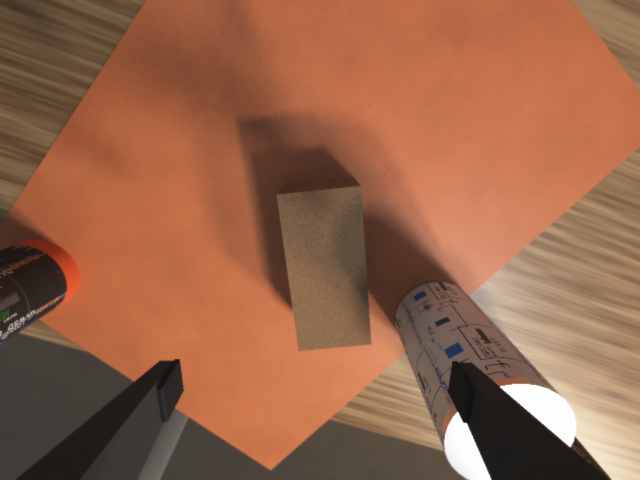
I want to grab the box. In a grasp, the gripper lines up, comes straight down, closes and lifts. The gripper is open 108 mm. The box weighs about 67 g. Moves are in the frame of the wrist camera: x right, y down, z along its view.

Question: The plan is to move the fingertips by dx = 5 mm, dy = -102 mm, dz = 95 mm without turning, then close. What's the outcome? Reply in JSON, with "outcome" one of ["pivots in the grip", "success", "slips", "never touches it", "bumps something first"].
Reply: {"outcome": "slips"}
